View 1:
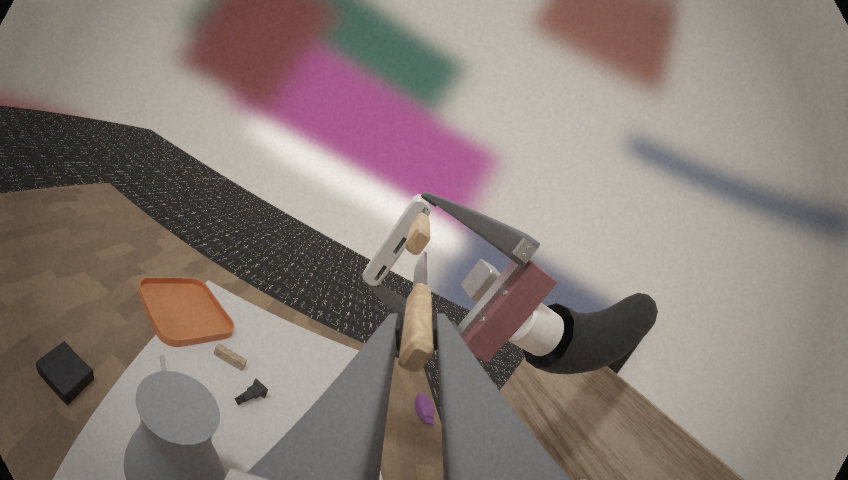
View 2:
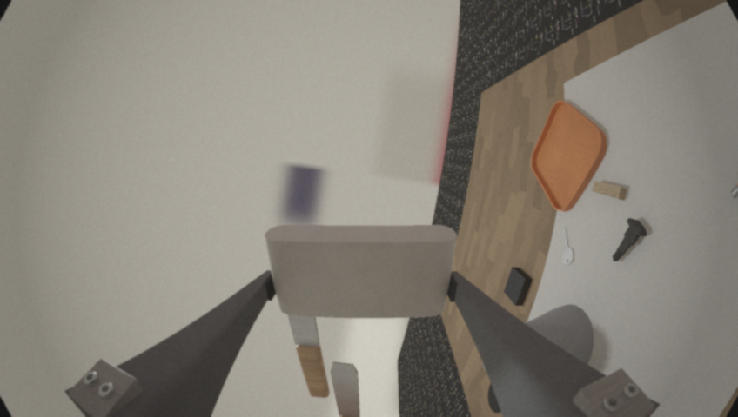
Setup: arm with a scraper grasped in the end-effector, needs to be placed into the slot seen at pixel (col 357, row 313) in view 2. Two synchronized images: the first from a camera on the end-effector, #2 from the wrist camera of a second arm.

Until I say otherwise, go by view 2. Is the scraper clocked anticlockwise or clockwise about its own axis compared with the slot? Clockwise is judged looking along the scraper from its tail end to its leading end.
Anticlockwise
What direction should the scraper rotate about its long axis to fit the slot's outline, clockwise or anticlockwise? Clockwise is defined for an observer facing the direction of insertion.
Clockwise
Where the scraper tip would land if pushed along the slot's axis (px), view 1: (421, 249)
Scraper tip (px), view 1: (420, 257)
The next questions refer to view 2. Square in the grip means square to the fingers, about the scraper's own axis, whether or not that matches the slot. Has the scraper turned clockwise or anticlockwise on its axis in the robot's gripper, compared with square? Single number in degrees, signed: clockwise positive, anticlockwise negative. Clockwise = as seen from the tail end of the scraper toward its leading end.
30
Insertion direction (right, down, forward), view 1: [0.01, -0.24, 0.97]
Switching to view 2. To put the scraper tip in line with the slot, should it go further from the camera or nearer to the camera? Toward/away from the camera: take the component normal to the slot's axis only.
Further
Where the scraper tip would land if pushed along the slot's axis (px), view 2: (340, 336)
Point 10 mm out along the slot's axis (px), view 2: (357, 327)
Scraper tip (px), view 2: (343, 363)
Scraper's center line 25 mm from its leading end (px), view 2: (345, 386)
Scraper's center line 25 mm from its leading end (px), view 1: (420, 268)
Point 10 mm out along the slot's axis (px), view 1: (398, 248)
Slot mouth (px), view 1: (399, 245)
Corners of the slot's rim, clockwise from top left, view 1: (403, 236), (407, 238), (396, 254), (392, 252)
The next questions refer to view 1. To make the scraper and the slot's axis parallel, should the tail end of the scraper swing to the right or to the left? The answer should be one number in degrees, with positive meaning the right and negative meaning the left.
0
